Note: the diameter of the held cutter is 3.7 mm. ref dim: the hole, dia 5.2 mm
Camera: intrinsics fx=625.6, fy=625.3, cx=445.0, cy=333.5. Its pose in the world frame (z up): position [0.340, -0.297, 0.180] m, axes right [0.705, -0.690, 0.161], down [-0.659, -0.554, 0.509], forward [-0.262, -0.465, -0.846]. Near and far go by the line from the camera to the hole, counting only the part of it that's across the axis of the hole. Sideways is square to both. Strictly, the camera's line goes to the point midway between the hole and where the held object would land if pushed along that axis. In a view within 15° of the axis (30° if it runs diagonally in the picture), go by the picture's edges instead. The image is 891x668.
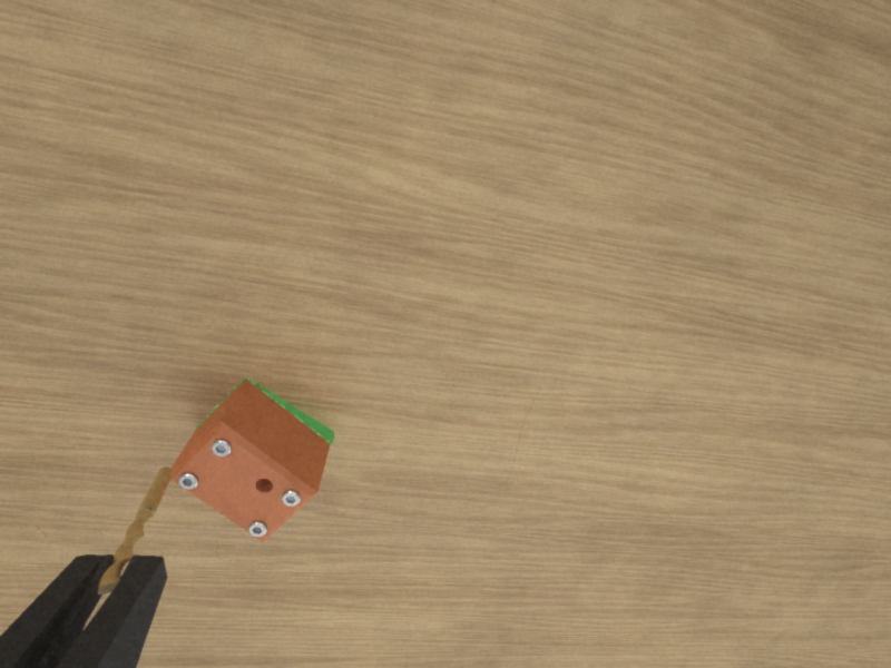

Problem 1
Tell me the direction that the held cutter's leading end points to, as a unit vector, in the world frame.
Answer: [-0.30, -0.19, -0.94]
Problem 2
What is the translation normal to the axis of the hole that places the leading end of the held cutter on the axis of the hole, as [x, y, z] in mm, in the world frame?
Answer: [0.5, -26.3, 5.2]
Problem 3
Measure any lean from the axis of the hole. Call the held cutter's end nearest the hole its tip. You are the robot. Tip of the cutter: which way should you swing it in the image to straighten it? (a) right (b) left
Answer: a
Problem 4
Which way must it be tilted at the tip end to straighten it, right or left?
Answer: right
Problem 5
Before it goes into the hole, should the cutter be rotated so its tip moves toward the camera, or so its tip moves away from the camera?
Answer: It should be rotated so its tip moves toward the camera.
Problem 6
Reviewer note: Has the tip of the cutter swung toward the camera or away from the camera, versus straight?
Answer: The tip has swung 17° away from the camera.
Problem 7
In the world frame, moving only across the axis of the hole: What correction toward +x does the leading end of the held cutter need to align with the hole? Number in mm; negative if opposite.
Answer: +0.5
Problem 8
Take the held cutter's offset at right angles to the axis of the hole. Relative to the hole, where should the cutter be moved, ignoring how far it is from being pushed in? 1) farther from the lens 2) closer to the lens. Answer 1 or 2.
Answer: 1
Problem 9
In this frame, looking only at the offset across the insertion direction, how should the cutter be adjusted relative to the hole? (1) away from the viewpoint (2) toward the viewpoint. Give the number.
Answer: 1
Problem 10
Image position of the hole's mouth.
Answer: (264, 485)
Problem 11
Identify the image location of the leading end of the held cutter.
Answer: (166, 472)
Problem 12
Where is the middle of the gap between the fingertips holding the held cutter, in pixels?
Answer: (125, 561)
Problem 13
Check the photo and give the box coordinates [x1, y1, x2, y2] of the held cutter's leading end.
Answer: [158, 466, 173, 479]
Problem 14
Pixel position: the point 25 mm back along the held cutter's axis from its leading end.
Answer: (144, 515)
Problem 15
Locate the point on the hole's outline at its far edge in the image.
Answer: (260, 491)
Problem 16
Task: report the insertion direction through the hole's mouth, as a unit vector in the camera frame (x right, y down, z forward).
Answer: [-0.02, -0.39, 0.92]
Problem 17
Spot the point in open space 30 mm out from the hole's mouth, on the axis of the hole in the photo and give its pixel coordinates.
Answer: (236, 556)
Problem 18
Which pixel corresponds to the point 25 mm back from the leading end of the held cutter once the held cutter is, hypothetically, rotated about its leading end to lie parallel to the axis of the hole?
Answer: (124, 537)
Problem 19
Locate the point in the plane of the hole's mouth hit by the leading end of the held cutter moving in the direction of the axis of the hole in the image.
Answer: (190, 434)
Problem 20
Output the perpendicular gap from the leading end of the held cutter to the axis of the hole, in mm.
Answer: 26.8
